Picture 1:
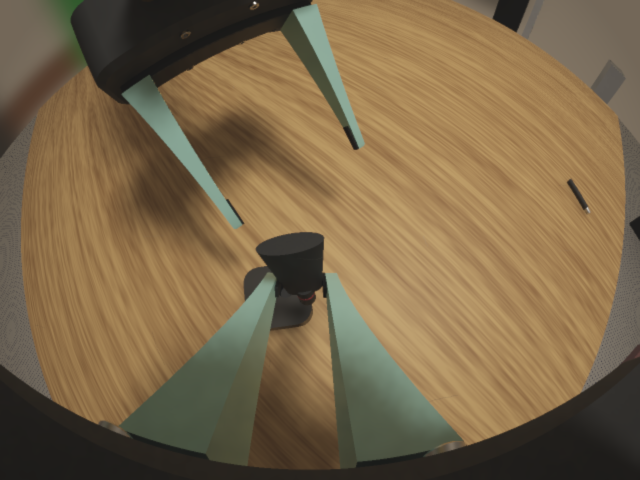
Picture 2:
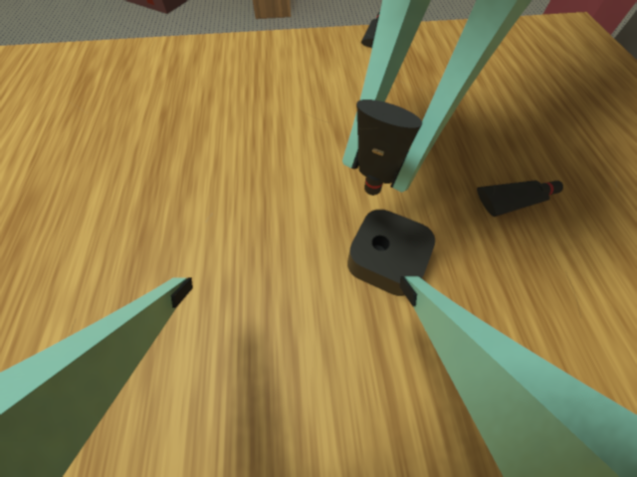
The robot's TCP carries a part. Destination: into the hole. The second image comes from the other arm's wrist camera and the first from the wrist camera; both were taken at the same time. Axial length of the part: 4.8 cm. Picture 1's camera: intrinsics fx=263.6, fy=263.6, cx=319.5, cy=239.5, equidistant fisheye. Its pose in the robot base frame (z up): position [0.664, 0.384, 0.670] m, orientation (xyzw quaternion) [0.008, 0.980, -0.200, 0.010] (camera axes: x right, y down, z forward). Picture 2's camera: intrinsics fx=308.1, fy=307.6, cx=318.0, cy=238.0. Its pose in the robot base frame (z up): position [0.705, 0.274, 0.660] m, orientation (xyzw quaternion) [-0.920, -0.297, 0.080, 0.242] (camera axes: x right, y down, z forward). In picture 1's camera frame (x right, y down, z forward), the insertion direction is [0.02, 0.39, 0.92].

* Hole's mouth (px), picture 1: [285, 290]
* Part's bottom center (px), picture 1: [307, 297]
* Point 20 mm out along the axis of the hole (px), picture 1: [279, 281]
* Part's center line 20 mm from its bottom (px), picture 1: [301, 280]
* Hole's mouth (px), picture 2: [380, 242]
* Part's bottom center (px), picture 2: [372, 188]
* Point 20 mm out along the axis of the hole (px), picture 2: [388, 221]
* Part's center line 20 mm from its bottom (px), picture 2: [378, 163]
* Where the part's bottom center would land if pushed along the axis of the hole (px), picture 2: [365, 217]
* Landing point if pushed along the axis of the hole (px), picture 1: [310, 305]
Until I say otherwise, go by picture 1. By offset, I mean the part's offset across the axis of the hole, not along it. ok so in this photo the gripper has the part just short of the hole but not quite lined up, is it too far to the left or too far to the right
too far to the right
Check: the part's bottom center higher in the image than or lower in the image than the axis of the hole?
Lower
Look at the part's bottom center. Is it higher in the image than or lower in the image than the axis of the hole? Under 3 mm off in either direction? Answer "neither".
Lower
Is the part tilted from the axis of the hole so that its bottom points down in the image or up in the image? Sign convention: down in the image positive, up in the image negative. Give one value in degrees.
10
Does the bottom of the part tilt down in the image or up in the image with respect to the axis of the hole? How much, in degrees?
10 deg down
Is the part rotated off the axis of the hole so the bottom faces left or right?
Right
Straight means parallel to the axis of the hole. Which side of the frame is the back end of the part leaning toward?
Left
